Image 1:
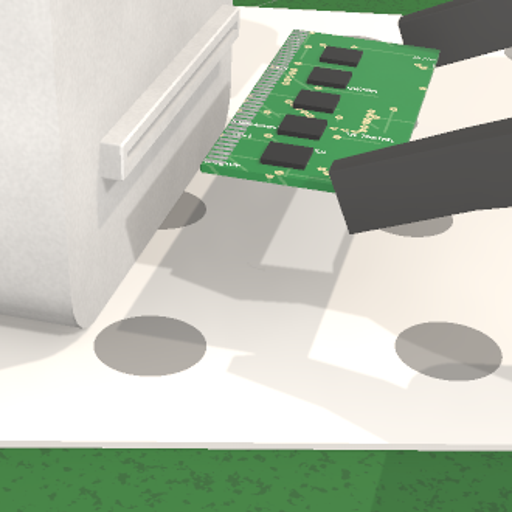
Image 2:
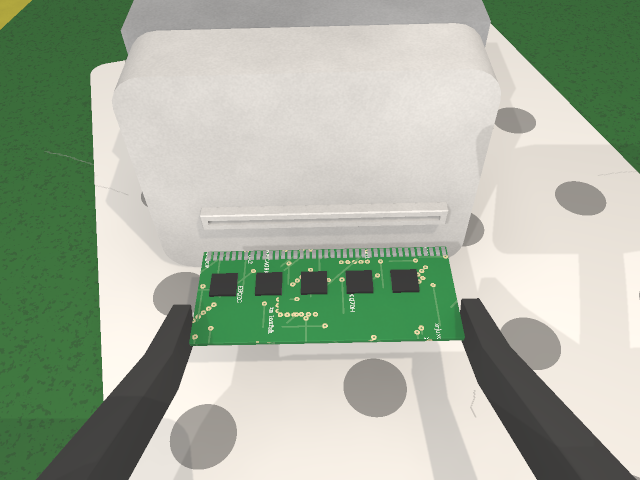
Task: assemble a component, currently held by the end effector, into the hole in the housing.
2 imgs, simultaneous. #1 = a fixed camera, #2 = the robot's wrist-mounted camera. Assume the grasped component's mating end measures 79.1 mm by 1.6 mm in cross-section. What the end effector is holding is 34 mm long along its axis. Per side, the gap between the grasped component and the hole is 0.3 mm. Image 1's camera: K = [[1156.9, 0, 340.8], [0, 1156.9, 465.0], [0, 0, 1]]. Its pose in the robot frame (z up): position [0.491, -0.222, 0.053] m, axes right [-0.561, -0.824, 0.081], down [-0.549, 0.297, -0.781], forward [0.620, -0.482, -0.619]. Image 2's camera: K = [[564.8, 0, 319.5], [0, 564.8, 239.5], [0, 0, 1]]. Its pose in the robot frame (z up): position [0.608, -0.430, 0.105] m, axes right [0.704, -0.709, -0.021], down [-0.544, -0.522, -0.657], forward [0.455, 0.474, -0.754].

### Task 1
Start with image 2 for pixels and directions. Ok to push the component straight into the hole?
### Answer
Yes. It's lined up and straight, so guide it straight in.
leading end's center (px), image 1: x=252, y=91
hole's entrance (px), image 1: x=189, y=83
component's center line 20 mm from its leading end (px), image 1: x=347, y=105
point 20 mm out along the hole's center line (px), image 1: x=283, y=97
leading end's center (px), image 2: x=324, y=250
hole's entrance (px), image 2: x=324, y=220
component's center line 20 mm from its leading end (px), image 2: x=325, y=300
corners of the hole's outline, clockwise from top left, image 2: x=211, y=221, x=437, y=216, x=436, y=220, x=212, y=225
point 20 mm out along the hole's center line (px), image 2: x=325, y=266
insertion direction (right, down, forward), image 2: [-0.01, -0.75, 0.66]
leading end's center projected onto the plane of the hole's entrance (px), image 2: x=324, y=220
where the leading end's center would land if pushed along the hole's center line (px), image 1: x=189, y=82
